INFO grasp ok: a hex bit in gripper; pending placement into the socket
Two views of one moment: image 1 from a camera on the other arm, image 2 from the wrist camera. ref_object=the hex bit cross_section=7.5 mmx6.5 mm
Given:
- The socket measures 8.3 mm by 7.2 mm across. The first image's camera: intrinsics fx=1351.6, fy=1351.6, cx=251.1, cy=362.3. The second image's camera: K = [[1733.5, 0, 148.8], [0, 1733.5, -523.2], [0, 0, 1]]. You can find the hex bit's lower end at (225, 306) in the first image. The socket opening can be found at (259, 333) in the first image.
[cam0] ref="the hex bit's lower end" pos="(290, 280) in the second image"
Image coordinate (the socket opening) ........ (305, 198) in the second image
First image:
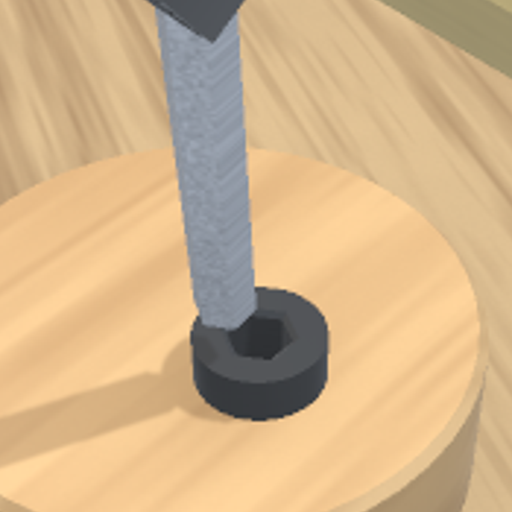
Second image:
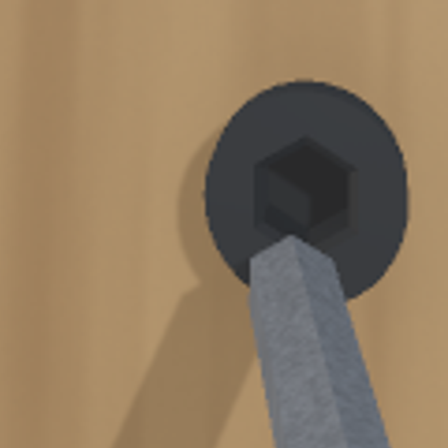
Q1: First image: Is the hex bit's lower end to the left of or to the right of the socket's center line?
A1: Left
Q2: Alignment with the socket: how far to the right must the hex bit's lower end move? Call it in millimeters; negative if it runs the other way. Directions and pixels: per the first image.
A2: 4.0
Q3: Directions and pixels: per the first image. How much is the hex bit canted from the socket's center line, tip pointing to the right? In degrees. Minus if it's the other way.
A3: 1
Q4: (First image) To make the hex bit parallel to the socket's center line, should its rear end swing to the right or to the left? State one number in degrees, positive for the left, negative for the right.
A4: -1
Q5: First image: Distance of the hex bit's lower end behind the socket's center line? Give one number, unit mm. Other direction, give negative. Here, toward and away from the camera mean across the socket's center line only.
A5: -2.8
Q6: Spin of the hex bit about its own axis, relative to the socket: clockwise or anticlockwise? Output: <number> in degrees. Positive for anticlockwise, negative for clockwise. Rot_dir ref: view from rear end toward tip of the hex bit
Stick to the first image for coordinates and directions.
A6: 0
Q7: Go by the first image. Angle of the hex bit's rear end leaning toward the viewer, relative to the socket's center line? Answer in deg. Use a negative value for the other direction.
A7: 14
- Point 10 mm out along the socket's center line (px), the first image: (257, 271)
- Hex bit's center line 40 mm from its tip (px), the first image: (201, 66)
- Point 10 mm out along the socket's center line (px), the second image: (301, 224)
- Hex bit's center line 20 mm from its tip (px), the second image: (323, 414)
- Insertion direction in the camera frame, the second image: [0.12, 0.21, 0.97]
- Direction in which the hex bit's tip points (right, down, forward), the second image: [-0.03, 0.02, 1.00]
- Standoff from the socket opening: 7.2 mm
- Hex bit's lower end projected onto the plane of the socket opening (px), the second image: (294, 259)
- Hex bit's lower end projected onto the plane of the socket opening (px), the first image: (227, 350)
